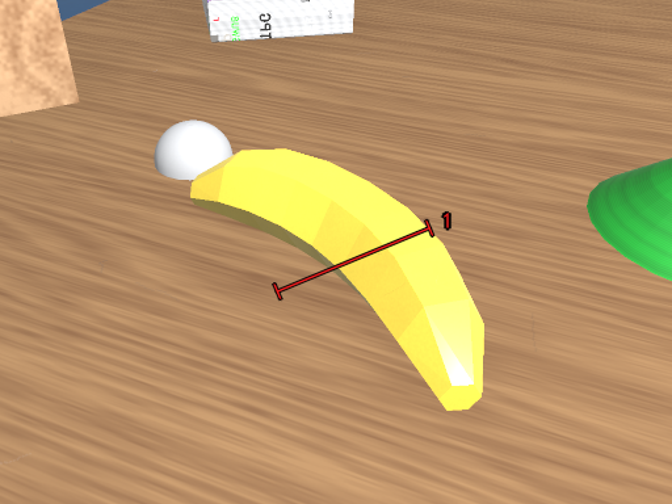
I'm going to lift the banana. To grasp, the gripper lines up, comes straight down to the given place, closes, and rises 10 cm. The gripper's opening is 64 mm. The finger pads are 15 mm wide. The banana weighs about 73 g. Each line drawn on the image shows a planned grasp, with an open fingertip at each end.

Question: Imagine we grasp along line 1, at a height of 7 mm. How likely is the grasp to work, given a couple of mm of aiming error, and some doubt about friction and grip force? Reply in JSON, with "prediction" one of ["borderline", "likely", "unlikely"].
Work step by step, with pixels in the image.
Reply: Open fingertips: [277, 291] and [429, 228]
Way in: clear.
The fingers overlap it by 22 mm from their tips.
Width at the pads: 34 mm
Once gripped, the pads press on it head-on.
Weight: about 73 g
Center of mass: [338, 234], 6 mm horizontally from the middle of where it's gripped
The pads can hold that.
Answer: {"prediction": "likely"}
